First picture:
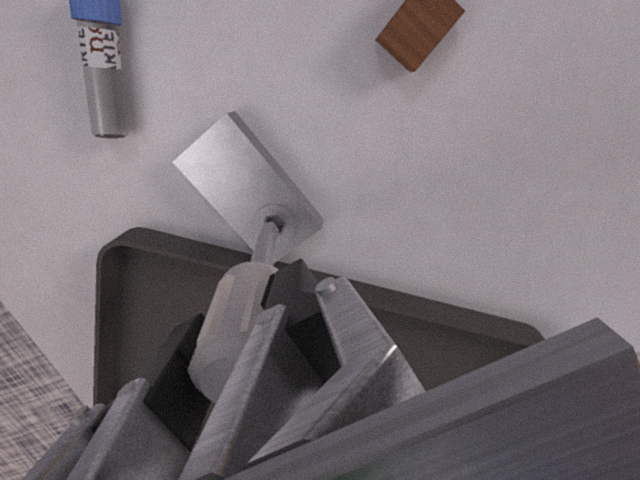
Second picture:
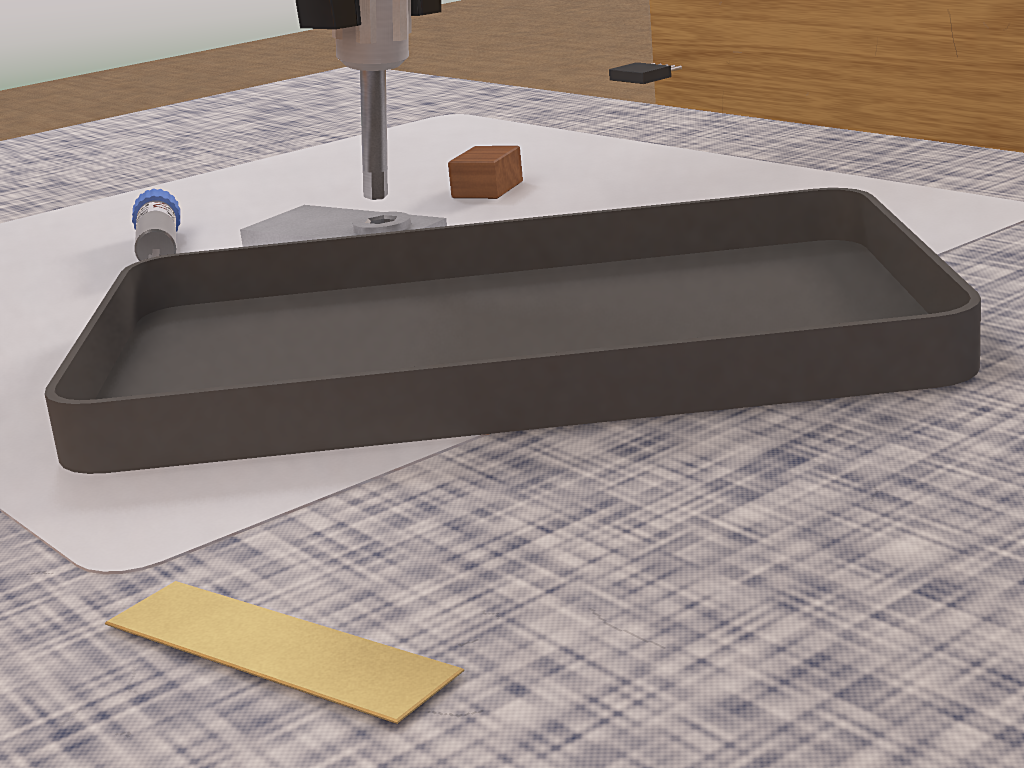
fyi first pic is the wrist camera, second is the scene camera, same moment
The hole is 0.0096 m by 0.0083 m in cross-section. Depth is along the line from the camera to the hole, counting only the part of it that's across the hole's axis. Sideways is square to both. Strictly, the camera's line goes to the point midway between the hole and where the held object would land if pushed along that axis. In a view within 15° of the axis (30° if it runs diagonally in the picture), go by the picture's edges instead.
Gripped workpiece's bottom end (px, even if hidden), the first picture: (269, 229)
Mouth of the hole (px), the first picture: (274, 225)
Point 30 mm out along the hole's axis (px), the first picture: (261, 251)
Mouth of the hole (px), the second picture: (381, 219)
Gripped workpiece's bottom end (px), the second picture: (375, 196)
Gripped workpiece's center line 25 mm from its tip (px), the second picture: (374, 126)
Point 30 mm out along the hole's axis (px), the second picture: (370, 134)
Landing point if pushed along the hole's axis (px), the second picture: (378, 219)
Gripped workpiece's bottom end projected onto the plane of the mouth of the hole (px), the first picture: (272, 223)

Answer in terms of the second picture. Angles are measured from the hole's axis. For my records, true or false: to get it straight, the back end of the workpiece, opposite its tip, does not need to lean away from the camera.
False

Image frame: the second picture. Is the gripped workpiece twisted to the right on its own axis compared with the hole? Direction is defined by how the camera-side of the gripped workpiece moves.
No

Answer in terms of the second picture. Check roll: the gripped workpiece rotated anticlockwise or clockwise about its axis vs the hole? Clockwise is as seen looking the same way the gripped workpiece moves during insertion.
Clockwise

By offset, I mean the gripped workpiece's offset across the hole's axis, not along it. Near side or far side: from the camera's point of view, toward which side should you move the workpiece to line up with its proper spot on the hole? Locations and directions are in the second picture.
Near side

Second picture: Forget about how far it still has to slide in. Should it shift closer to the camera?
Yes

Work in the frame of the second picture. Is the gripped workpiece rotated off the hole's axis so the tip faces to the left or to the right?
Left
